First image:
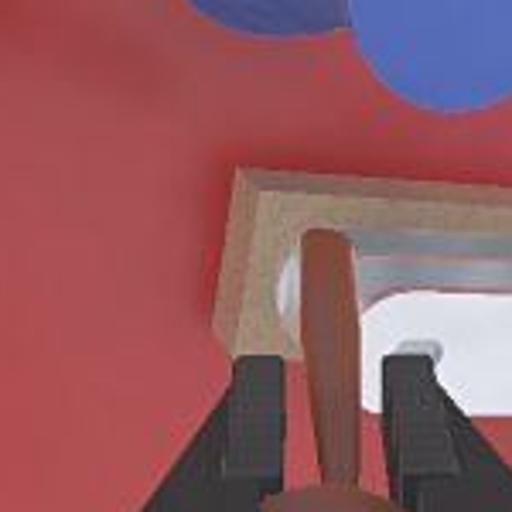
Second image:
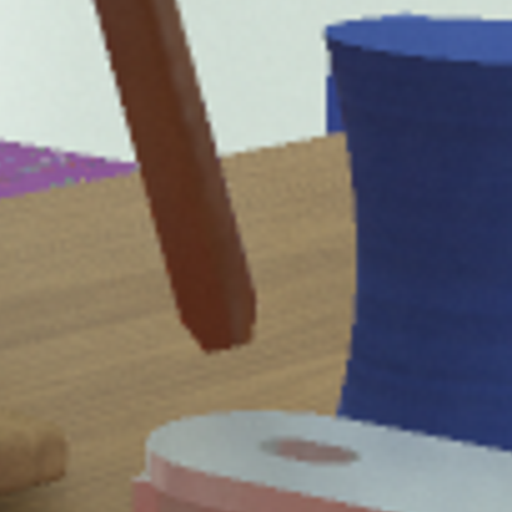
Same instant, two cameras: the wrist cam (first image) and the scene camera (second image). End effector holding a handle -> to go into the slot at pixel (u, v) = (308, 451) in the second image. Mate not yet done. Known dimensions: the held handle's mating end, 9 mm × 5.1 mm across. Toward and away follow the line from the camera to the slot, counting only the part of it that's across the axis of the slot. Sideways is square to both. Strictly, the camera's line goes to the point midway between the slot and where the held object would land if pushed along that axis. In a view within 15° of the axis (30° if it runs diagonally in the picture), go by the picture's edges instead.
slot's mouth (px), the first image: (417, 355)
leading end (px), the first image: (325, 236)
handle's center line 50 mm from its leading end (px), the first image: (331, 349)
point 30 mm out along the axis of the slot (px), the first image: (492, 427)
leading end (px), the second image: (229, 348)
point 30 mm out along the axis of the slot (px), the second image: (322, 132)
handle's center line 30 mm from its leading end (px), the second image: (151, 62)
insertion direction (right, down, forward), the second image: [-0.06, 0.95, 0.29]
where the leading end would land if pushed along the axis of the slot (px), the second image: (228, 365)
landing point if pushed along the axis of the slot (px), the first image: (321, 233)

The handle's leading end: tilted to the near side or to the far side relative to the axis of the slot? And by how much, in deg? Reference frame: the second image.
near side, 10°

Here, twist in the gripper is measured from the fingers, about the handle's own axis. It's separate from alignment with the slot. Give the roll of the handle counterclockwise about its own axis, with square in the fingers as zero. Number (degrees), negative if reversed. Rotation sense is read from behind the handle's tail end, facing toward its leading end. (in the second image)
-10

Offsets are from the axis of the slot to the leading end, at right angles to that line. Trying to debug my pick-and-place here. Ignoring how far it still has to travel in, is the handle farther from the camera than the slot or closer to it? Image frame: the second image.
Farther

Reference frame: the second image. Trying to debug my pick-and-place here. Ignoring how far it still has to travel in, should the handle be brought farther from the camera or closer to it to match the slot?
Closer

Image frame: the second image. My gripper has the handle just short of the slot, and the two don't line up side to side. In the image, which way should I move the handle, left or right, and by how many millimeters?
Right, 8 mm

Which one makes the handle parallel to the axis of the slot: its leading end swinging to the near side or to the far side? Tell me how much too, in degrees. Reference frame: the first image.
near side, 16°

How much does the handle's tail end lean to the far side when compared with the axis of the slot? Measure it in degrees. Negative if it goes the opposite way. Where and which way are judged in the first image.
-16
